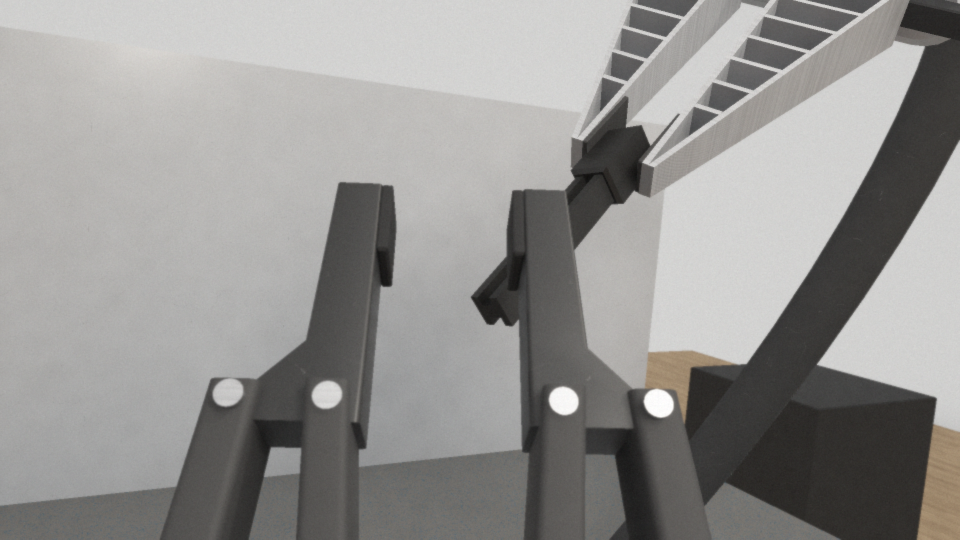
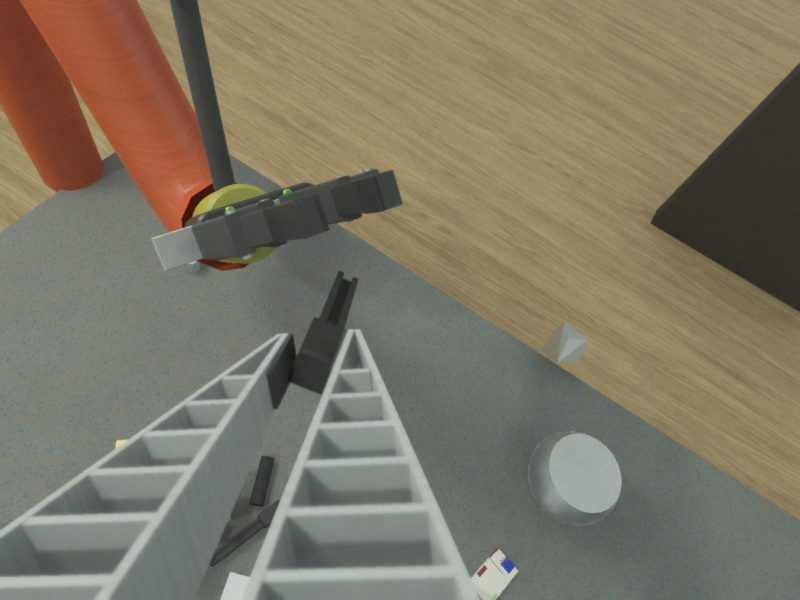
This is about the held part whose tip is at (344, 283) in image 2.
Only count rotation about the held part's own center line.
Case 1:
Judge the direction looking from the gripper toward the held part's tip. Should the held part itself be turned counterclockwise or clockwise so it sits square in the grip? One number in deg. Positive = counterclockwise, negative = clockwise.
29

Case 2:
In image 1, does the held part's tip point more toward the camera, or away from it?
toward

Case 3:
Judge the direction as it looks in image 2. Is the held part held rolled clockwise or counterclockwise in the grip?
clockwise

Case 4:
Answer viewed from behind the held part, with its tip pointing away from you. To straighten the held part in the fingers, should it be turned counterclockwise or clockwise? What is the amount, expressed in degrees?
29° counterclockwise

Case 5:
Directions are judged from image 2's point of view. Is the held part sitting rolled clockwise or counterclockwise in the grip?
clockwise
